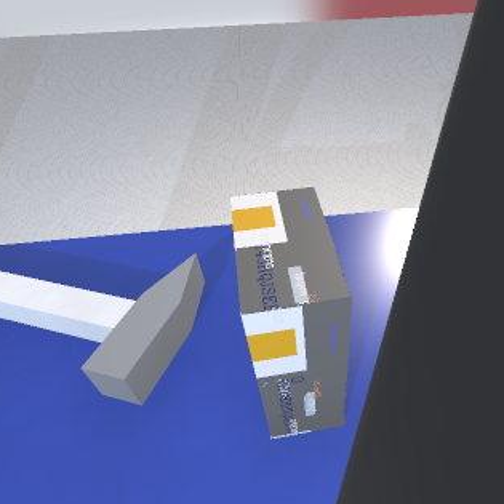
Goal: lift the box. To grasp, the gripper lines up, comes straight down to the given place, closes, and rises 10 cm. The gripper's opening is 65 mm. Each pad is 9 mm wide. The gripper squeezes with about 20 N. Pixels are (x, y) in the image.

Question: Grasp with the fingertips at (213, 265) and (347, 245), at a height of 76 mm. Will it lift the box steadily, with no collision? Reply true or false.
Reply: true
